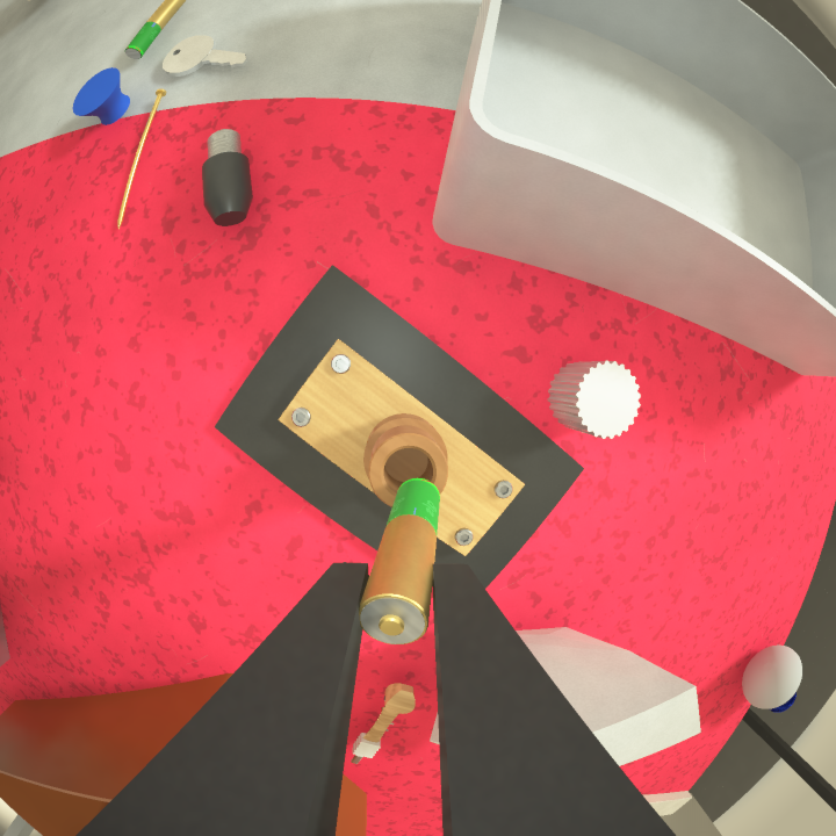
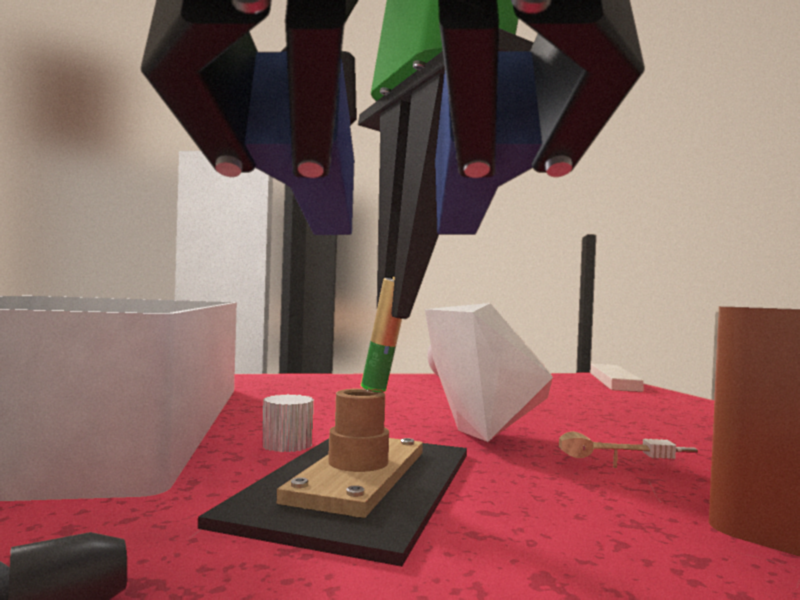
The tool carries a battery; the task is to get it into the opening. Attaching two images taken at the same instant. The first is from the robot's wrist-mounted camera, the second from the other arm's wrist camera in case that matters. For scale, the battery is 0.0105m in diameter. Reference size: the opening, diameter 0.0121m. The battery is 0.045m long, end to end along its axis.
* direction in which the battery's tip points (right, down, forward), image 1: [0.09, -0.22, 0.97]
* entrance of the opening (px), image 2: [360, 392]
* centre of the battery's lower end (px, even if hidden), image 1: [418, 497]
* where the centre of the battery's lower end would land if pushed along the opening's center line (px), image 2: [373, 391]
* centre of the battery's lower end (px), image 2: [373, 388]
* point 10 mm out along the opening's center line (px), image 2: [361, 367]
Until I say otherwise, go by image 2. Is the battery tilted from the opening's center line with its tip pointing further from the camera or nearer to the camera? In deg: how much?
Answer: further, 6 degrees
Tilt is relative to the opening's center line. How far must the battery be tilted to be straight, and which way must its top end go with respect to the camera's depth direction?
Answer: 6 degrees, top end away from the camera
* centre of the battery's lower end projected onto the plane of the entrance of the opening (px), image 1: [418, 496]
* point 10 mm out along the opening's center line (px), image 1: [411, 484]
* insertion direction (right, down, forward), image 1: [-0.07, -0.09, 0.99]
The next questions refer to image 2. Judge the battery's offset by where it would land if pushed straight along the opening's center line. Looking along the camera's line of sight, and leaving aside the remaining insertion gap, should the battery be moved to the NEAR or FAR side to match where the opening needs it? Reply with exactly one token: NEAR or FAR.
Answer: NEAR
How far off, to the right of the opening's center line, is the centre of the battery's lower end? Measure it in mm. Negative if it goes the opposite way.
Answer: 4.8
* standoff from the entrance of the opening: 1.1 mm
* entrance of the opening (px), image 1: [408, 473]
